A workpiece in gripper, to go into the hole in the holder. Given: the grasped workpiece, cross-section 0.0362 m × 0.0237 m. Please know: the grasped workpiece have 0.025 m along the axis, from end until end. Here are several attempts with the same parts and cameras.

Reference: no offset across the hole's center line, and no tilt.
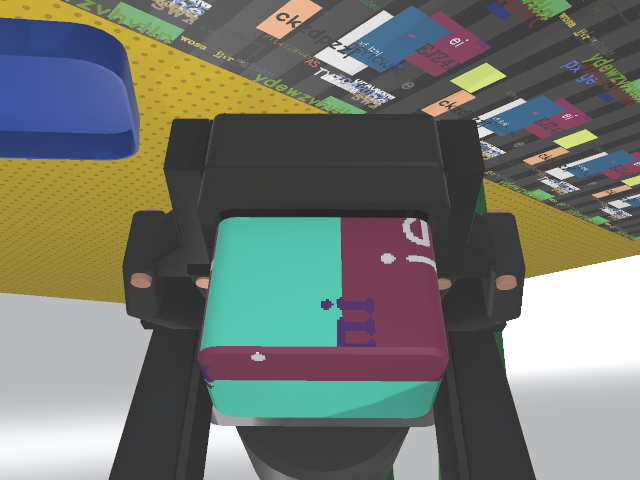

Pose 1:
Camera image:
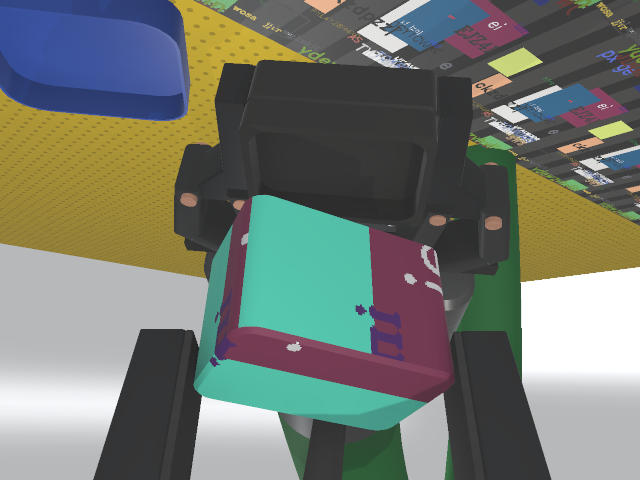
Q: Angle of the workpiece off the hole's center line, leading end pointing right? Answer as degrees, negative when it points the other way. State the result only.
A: -5
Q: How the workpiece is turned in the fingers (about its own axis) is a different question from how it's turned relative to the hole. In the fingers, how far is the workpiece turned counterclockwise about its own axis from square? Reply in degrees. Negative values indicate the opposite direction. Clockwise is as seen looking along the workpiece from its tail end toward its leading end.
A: -25
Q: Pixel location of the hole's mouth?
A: (336, 179)
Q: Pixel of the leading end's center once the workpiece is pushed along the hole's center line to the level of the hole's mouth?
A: (337, 143)
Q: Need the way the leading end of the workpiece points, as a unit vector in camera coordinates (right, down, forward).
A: [0.01, -0.78, 0.63]

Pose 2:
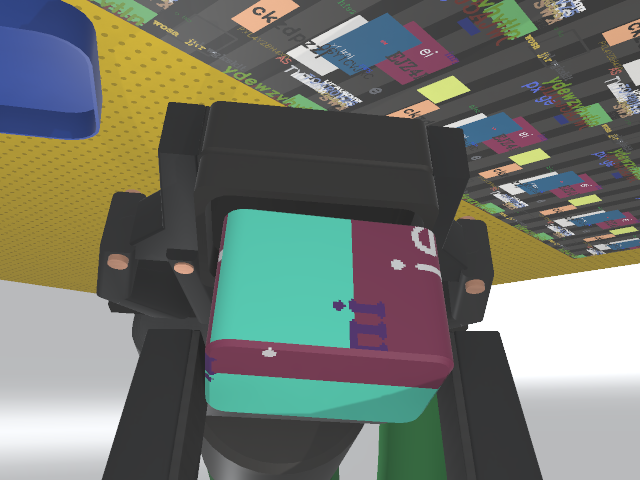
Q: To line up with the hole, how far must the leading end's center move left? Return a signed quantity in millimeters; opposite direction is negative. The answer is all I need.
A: 2.4
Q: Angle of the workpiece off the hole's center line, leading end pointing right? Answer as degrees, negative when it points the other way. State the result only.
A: 0
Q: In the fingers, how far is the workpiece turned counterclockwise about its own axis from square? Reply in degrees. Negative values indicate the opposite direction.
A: -8
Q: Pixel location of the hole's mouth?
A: (311, 249)
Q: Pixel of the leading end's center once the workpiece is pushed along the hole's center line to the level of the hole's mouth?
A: (323, 245)
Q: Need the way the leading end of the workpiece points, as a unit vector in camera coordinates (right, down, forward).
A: [0.01, -0.78, 0.63]

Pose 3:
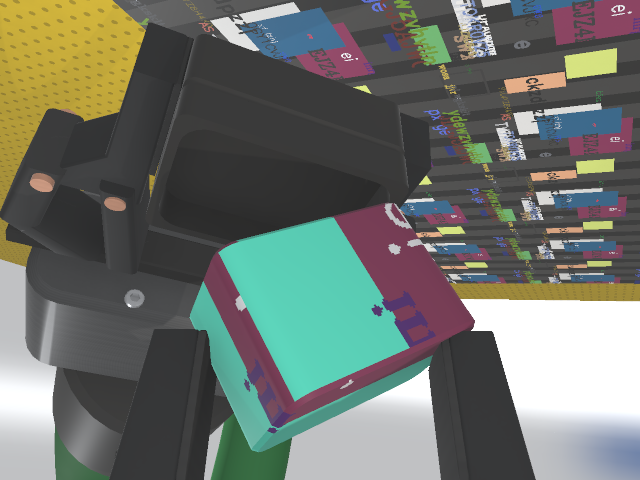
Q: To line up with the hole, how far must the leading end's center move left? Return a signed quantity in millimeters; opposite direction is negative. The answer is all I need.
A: 4.3
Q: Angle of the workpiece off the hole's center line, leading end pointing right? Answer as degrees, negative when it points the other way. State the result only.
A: -30
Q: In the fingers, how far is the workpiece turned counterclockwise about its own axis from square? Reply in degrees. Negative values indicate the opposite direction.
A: -24
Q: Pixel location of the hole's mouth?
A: (273, 205)
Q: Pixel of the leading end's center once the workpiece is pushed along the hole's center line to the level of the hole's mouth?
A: (296, 211)
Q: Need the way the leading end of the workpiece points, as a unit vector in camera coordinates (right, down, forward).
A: [-0.48, -0.79, 0.38]

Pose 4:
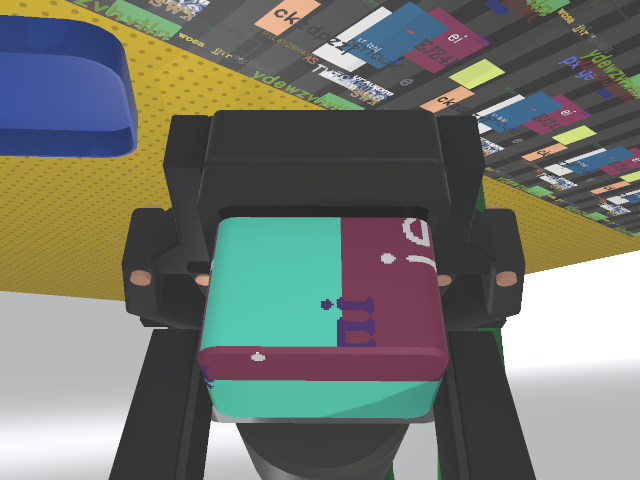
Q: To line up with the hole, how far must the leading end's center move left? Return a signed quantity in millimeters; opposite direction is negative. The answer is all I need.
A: 0.0
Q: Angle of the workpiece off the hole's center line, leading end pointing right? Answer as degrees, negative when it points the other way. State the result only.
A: 0
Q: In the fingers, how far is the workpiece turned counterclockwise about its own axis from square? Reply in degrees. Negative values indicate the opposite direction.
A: 0
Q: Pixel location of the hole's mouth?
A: (323, 253)
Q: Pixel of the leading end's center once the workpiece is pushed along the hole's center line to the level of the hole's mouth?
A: (323, 255)
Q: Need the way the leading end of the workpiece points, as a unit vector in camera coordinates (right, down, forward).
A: [0.01, -0.78, 0.63]

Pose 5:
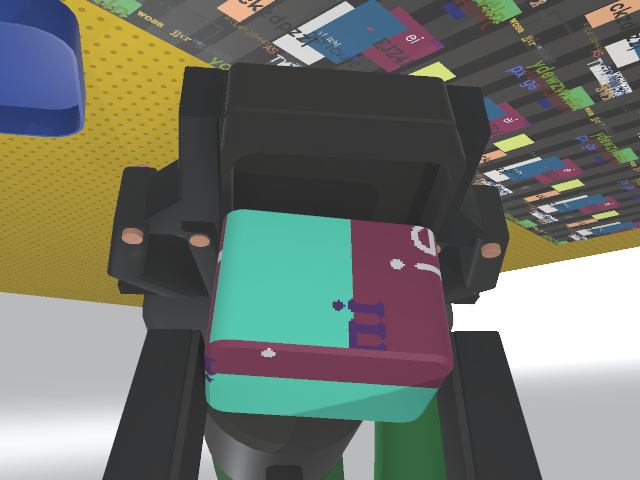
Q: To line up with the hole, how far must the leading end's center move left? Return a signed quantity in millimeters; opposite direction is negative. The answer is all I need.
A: -2.9
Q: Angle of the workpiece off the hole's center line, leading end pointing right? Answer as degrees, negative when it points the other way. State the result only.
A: 3
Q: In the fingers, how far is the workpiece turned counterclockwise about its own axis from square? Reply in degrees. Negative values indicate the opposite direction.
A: -8
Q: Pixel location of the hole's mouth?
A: (336, 209)
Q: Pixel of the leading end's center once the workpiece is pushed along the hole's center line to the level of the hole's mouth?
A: (322, 223)
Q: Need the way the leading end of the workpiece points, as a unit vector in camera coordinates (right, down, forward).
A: [0.01, -0.78, 0.63]

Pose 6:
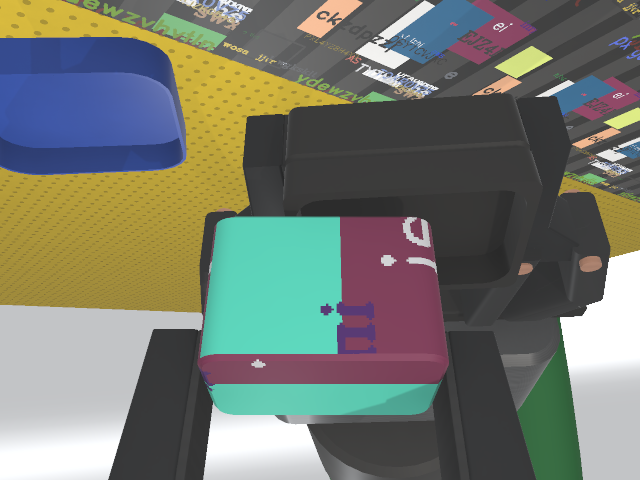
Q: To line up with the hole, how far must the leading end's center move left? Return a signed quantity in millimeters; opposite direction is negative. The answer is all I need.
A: -15.4
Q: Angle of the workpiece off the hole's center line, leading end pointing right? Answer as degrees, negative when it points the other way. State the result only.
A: 0
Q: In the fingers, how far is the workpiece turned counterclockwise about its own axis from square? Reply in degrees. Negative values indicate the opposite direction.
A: 0
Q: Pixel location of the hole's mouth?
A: (408, 245)
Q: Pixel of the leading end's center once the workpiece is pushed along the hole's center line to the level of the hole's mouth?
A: (322, 249)
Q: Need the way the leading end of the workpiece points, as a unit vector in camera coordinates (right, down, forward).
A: [0.00, -0.82, 0.58]
